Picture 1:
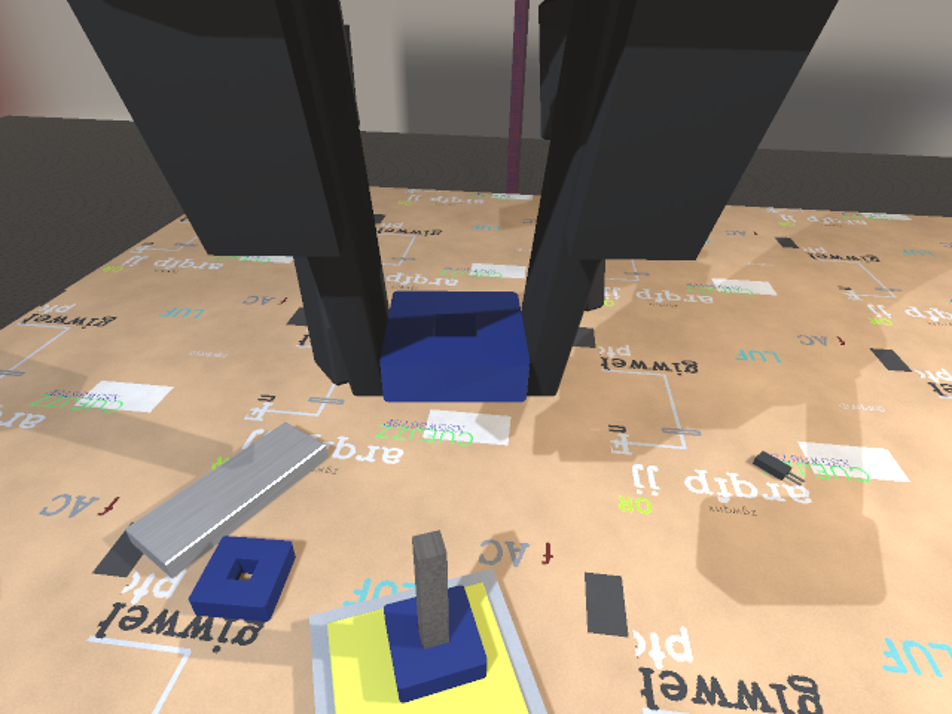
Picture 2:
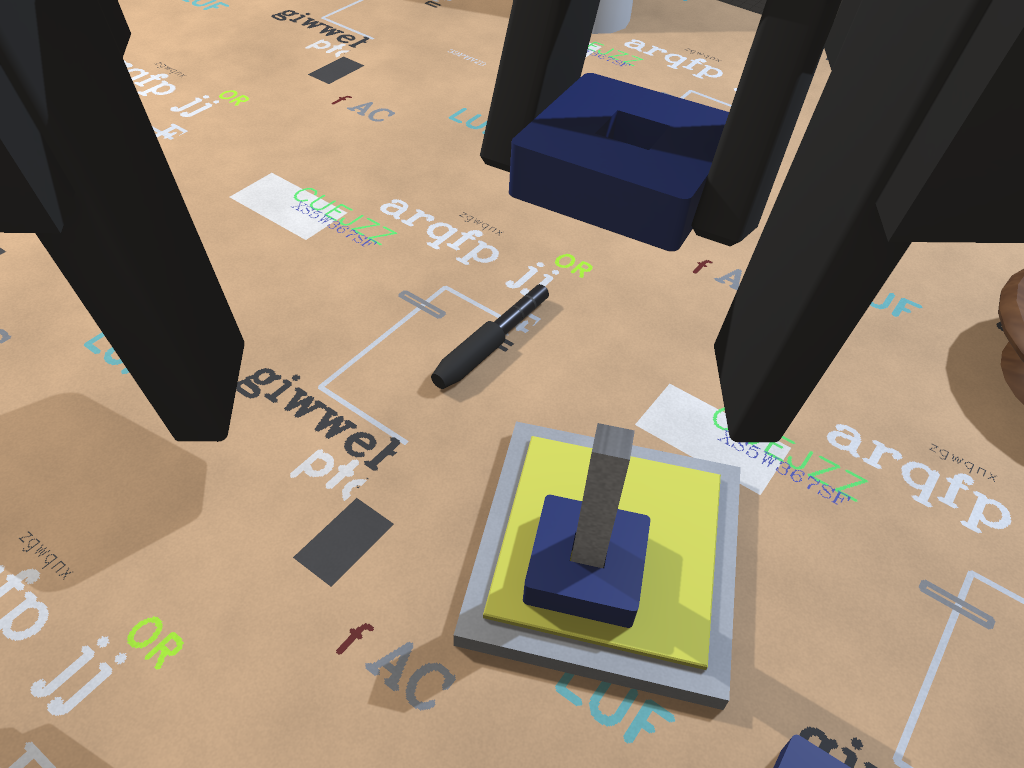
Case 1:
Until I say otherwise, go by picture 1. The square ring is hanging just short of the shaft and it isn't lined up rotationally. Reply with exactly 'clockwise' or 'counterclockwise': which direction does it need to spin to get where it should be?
counterclockwise
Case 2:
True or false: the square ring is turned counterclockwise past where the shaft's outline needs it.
False
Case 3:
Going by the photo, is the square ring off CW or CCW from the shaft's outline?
It's off 15.4° CW.
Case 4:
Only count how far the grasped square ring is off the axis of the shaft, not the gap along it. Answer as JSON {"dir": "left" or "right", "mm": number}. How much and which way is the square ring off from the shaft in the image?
{"dir": "right", "mm": 8.0}
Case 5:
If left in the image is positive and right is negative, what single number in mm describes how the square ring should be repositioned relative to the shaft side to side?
+8.0 mm
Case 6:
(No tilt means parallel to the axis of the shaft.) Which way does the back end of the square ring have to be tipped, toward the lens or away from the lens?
Away from the lens
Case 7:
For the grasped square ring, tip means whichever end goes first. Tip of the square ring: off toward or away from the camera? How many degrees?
Away, 2.0°
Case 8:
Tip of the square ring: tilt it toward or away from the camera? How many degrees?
Toward, 2.0°
